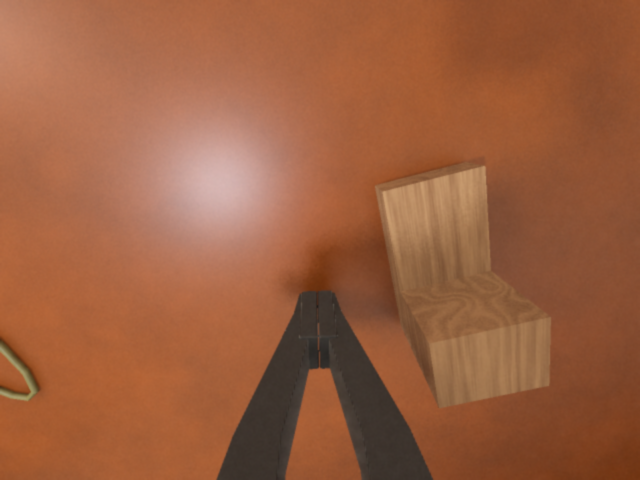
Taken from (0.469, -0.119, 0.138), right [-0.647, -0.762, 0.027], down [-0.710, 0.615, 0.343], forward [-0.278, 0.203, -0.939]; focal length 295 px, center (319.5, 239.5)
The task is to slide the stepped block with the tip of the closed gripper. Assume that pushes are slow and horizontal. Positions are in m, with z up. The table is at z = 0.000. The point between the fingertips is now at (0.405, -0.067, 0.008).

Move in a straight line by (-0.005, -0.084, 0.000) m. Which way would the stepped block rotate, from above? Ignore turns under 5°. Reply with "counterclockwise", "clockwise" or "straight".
clockwise

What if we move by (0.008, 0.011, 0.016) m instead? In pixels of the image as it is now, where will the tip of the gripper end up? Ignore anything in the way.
(287, 325)

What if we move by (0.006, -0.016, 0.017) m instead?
(336, 296)

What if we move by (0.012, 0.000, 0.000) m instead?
(301, 288)
